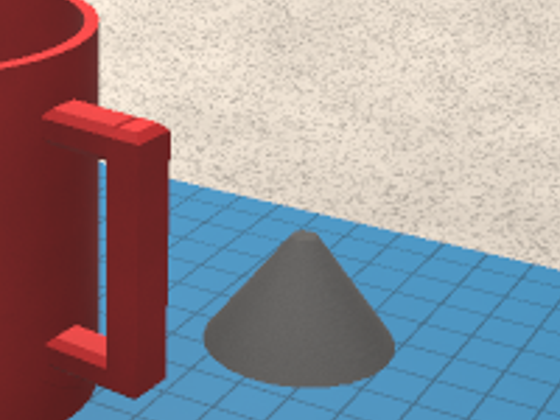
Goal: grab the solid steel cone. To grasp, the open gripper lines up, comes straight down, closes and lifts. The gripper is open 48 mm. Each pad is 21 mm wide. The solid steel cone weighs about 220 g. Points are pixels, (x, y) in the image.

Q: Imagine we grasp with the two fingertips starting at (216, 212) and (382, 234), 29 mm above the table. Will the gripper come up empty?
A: Yes
